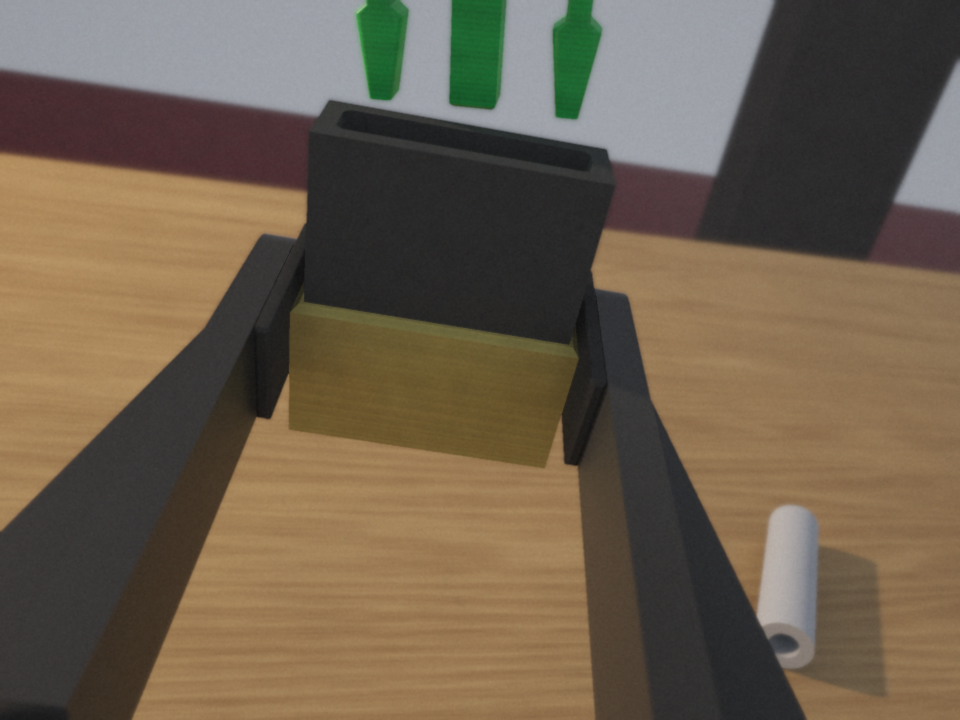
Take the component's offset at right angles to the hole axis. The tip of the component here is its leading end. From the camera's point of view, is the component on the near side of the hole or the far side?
The far side.
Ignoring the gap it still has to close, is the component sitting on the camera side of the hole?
No
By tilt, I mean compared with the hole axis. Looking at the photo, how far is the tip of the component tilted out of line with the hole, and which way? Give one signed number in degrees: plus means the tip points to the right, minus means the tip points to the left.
6°
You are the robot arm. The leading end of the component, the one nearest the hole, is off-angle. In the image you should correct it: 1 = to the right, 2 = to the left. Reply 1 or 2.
2
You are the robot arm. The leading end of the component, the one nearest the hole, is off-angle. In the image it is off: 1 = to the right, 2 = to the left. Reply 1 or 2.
1
